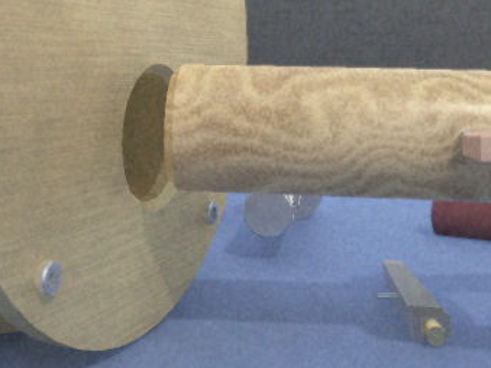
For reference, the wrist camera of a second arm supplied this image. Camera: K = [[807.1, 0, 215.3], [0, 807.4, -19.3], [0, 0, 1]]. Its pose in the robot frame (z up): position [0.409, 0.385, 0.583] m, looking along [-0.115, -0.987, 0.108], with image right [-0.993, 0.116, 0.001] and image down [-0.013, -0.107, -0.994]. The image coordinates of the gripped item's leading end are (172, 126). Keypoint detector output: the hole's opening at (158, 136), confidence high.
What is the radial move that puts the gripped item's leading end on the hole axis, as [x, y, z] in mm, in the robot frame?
[-2.4, -4.2, -2.7]
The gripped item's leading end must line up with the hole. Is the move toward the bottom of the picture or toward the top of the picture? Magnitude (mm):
2.3 mm down
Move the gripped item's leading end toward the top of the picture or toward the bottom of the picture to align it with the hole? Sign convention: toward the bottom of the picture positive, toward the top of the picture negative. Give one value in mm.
2.3
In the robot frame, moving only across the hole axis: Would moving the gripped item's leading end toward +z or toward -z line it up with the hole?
-z
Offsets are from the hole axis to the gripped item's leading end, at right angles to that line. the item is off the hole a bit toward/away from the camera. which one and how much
toward, 5.1 mm
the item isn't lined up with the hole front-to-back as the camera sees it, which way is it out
forward, toward the camera
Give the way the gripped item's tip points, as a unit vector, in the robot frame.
[0.98, -0.22, 0.02]
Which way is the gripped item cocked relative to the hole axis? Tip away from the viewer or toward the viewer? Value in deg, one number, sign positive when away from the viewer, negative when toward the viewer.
-18
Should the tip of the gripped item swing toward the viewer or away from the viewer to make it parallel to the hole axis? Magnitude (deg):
18° away
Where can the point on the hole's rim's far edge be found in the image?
(185, 137)
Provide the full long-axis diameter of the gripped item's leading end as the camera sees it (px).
107
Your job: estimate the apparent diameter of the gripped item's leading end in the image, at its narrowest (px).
16
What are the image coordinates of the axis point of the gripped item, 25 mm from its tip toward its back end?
(286, 129)
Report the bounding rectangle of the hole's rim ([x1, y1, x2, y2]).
[126, 73, 185, 202]
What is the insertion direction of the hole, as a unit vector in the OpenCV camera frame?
[-0.92, 0.04, 0.39]
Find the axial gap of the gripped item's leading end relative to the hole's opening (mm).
6.1
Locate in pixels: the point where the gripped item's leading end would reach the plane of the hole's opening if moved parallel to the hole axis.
(148, 125)
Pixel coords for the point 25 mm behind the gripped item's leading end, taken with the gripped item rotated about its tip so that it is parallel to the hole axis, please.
(280, 130)
